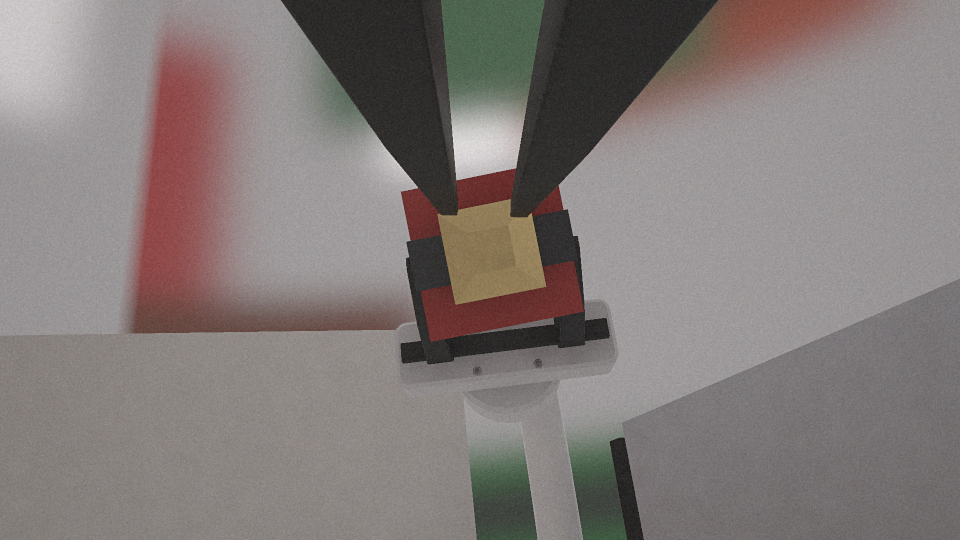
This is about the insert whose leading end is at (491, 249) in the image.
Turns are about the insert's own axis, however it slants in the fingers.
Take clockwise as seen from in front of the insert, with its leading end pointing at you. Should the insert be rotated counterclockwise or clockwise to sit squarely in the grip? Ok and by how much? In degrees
4° clockwise

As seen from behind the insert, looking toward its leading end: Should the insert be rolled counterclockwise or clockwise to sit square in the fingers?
Counterclockwise
